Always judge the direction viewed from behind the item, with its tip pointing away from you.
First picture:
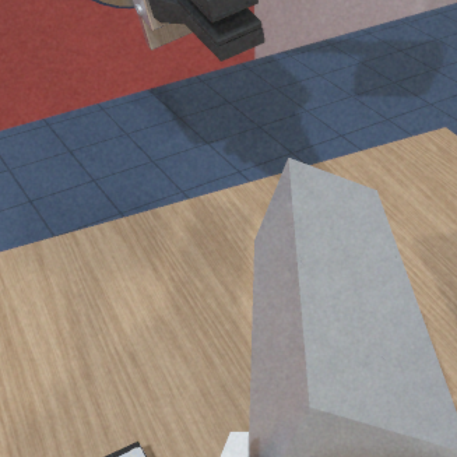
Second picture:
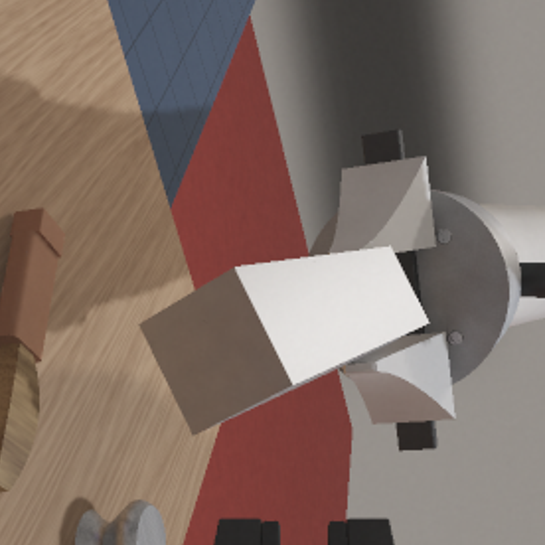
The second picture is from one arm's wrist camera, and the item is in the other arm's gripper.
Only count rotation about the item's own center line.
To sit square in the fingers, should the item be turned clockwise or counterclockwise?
counterclockwise
